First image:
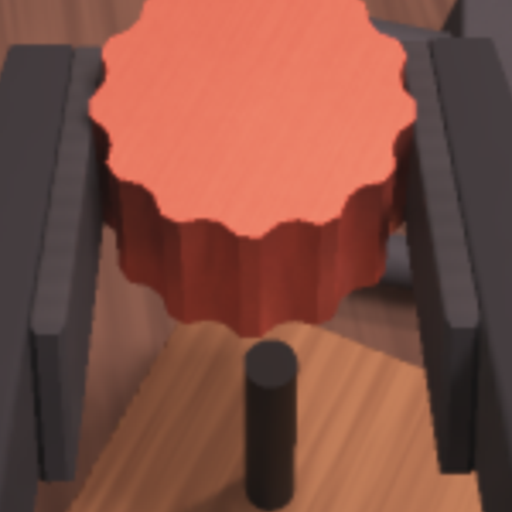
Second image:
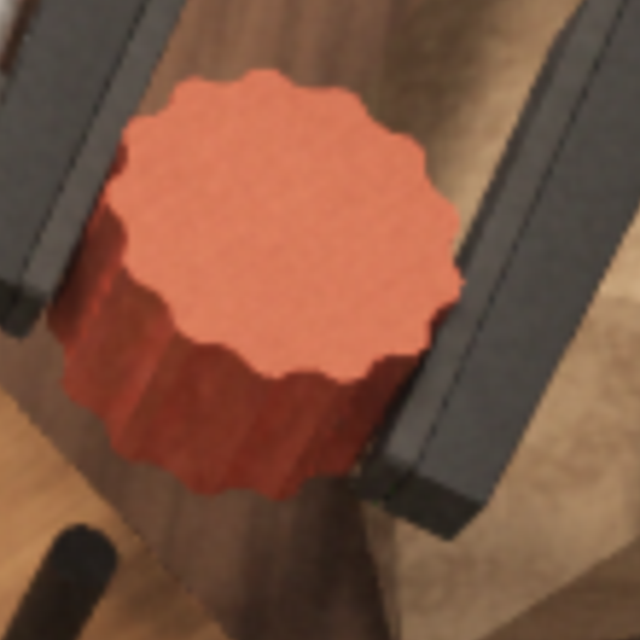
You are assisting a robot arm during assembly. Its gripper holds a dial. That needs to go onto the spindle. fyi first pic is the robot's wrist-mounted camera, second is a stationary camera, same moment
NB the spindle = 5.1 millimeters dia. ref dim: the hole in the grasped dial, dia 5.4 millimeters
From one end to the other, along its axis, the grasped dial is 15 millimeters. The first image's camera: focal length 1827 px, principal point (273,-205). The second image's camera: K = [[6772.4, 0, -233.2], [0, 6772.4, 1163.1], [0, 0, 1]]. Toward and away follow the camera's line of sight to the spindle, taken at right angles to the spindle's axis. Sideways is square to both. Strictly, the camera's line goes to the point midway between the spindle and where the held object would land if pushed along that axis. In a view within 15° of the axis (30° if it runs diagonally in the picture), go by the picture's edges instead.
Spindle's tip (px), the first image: (270,362)
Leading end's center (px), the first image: (253,199)
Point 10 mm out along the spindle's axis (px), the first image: (271,300)
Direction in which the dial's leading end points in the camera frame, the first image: [0.00, 0.70, 0.71]
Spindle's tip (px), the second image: (84,556)
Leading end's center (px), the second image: (220,346)
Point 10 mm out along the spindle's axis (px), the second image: (119,490)
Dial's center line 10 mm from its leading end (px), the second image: (265,264)
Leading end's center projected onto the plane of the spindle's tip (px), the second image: (115,537)
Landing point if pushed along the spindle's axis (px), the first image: (254,387)

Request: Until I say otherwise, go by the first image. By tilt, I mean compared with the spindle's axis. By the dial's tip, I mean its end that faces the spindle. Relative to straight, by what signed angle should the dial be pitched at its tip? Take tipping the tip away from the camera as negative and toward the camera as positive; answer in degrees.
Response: +4.5°

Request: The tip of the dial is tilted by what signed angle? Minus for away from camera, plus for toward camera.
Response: -4.5°

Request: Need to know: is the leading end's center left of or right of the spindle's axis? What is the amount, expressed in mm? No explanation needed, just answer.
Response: Left, 1.5 mm

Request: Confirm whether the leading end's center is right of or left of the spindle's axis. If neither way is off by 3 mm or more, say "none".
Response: none

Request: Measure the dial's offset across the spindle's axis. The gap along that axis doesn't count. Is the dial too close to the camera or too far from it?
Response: Too close

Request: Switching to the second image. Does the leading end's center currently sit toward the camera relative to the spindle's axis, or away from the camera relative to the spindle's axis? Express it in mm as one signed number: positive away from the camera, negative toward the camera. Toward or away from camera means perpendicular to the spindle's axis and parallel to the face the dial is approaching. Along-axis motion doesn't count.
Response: 2.6

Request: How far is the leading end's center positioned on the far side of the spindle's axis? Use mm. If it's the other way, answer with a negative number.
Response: 2.6
